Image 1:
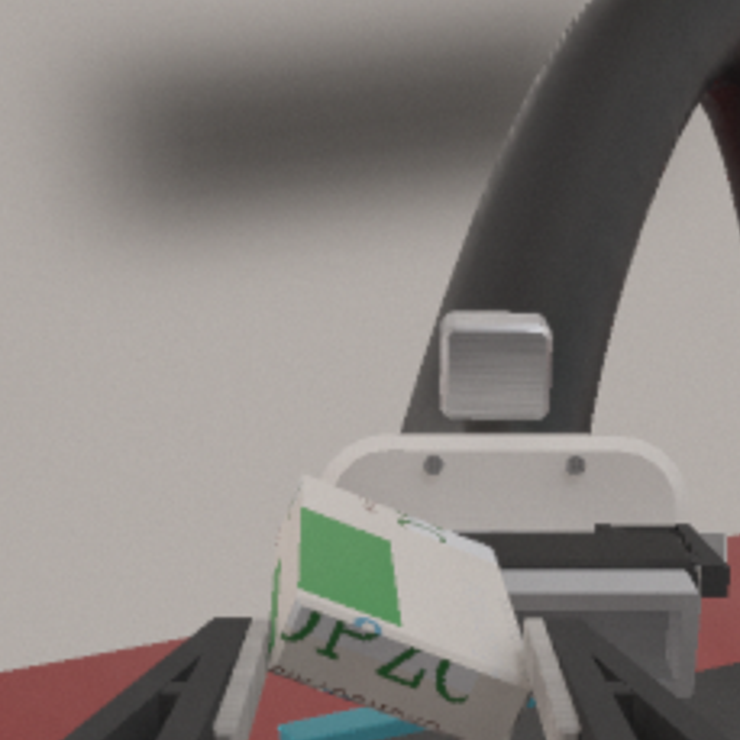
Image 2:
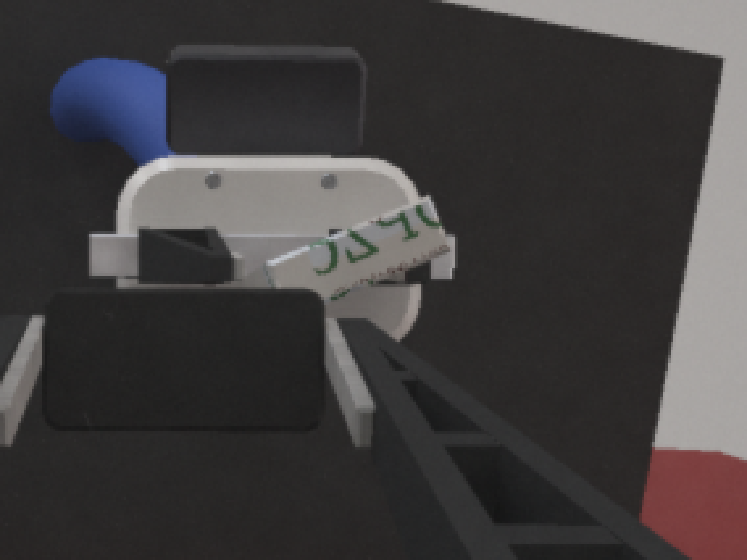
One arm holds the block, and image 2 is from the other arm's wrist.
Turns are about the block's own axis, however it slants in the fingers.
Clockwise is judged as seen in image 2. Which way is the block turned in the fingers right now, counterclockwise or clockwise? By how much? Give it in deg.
Counterclockwise, 23 deg
